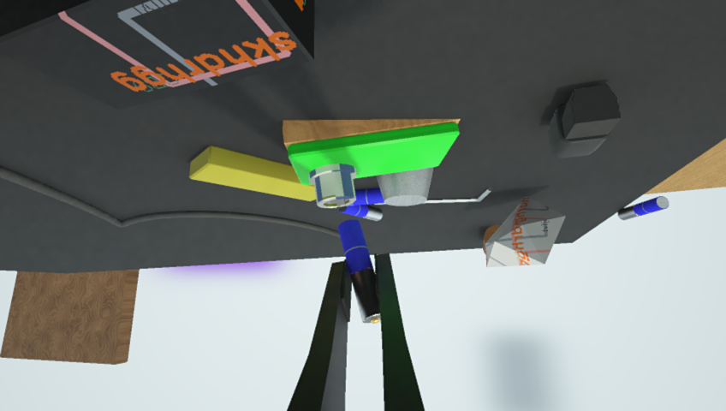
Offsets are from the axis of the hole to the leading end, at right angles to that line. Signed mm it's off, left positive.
-4.0 mm
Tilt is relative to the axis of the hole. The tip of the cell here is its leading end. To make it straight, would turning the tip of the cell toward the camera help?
Yes
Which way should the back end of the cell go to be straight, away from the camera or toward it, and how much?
Away from the camera, 17 degrees.
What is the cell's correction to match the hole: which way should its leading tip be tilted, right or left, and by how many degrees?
Right, 6 degrees
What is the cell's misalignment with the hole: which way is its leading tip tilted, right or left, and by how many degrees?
Left, 6 degrees
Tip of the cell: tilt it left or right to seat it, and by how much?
Right by 6°
